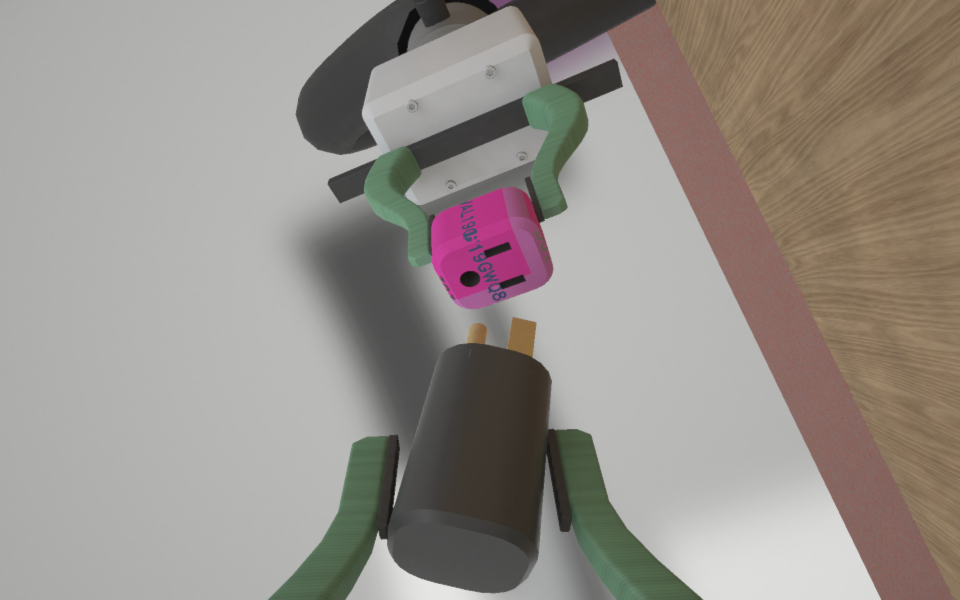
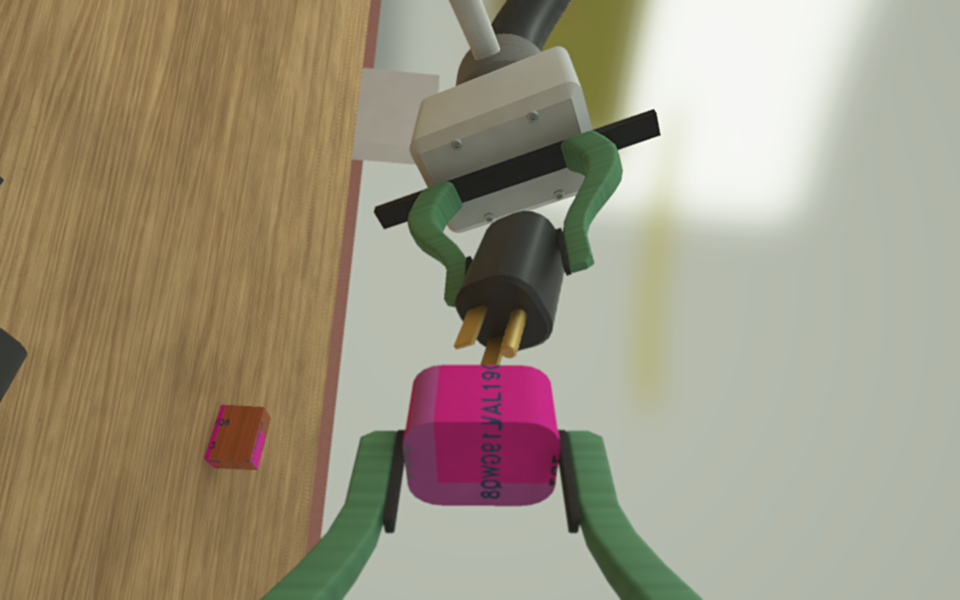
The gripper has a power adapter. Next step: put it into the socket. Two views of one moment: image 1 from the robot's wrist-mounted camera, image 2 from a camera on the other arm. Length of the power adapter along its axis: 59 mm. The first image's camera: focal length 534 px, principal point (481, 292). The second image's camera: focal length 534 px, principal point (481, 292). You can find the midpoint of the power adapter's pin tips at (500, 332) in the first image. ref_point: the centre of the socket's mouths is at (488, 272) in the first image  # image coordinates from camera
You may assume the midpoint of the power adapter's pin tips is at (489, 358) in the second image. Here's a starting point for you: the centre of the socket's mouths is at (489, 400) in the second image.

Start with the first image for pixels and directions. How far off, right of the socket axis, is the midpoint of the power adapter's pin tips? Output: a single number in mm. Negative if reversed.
0.8
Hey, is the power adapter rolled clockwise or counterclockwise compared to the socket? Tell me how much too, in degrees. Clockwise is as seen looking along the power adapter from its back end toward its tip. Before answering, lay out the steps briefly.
Across its tip, its midline runs from (470, 326) to (530, 339)
Matched to the socket, that would run from (472, 337) to (529, 328)
So it's rolled about 30° clockwise
Answer: clockwise, 30 deg
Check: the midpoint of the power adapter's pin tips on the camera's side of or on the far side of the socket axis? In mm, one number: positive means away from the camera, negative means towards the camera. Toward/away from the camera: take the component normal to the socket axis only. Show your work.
The first image: tip at (500, 332), socket at (488, 272)
The second image: tip at (489, 358), socket at (489, 400)
Let g be the gap along the axis, d the offset away from the first image's camera, and s the offset to the right in the first image
s ≈ 0.8 mm
In the first image it looks 16.4 mm out along the axis: 0.61 g + 0.79 d = 16.4
In the second image it looks 11.6 mm out along the axis: 0.71 g - 0.68 d - 0.16 s = 11.6
Solving: g = 20.9 mm, d = 4.6 mm
Answer: 4.6
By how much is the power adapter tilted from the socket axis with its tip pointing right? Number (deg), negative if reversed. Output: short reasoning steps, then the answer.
Tip at (500, 332)
50 mm back along its center line: (467, 511)
If it were straight, that would be at (527, 510)
The difference has a component of 60.1 px left
At about 5.11 px/mm, that's 60.1 / 5.11 = 11.8 mm
Its back end leans asin(11.8 / 50) = 14° that way, so its tip points right
Answer: 14
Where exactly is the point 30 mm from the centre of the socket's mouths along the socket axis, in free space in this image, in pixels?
(499, 345)
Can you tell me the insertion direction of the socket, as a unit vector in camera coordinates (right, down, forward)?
[-0.08, -0.63, 0.77]
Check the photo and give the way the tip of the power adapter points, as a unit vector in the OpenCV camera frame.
[0.16, -0.65, 0.75]
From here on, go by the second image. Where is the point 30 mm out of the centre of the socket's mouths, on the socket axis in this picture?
(488, 325)
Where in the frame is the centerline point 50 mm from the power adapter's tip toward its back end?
(521, 260)
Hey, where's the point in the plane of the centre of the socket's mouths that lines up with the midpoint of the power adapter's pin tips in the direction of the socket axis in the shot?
(490, 413)
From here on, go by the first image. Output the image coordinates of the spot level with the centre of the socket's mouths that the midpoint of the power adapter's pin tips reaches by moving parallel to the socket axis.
(493, 284)
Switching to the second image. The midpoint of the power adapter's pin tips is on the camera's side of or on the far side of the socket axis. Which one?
far side
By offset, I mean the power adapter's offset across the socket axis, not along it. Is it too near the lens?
No
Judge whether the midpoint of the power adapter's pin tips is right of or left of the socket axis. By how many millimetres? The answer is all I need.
right, 0.3 mm
